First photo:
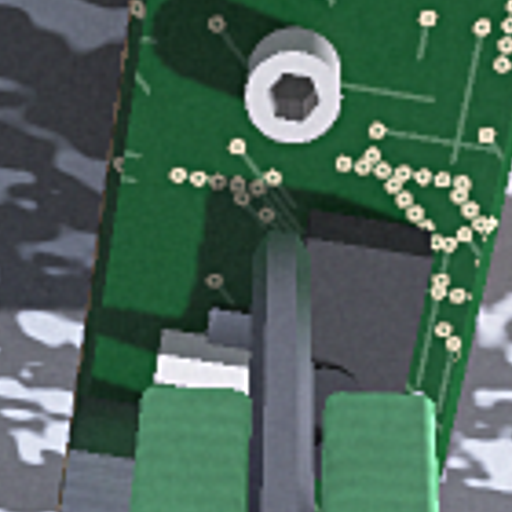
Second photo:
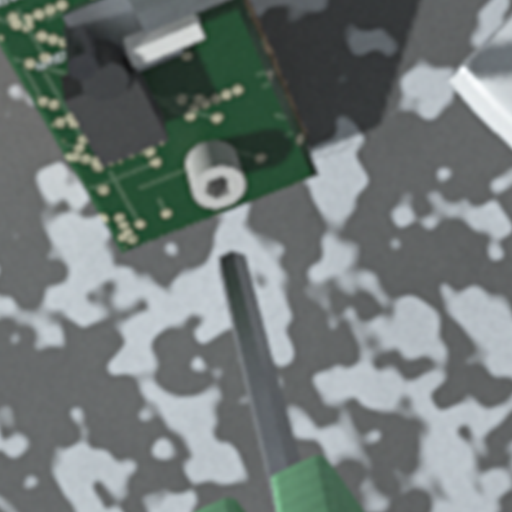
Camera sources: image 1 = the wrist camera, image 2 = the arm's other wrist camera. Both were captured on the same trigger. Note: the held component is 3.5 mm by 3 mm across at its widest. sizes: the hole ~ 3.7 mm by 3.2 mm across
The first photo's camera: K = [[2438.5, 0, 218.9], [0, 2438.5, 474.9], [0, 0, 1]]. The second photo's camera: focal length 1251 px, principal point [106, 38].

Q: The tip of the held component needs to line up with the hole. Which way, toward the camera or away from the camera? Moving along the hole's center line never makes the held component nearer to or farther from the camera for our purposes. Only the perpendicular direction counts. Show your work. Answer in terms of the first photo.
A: The first photo: leading end at [281, 252], hole at [293, 97]
The second photo: leading end at [231, 260], hole at [218, 187]
Let g be the gap along the axis, d the offset away from the first photo's camera, and s the offset to the right in the first photo
s ≈ -0.3 mm
In the first photo it looks 9.4 mm out along the axis: 0.33 g + 0.95 d = 9.4
In the second photo it looks 7.9 mm out along the axis: 0.66 g - 0.72 d + 0.21 s = 7.9
Solving: g = 16.6 mm, d = 4.1 mm
=> toward
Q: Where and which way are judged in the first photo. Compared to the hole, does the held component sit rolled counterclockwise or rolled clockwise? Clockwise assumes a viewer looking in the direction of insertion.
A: counterclockwise
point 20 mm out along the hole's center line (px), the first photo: [289, 208]
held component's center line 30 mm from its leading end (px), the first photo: [279, 486]
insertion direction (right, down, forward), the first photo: [0.04, -0.47, 0.88]
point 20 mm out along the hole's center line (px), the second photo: [251, 305]
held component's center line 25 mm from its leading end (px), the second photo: [278, 446]
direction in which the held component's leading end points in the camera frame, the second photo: [-0.09, -0.54, 0.84]
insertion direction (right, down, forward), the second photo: [-0.10, -0.54, 0.84]
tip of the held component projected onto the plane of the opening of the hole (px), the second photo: [205, 164]
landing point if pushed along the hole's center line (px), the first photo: [285, 156]
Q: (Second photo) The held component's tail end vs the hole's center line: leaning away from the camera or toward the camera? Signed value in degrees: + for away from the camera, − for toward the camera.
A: 0
